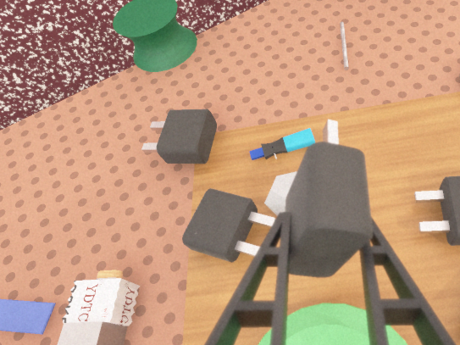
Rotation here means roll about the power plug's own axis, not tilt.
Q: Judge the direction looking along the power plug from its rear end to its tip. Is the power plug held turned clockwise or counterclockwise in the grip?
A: clockwise
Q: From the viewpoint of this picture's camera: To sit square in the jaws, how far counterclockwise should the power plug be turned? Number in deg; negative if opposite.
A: 18
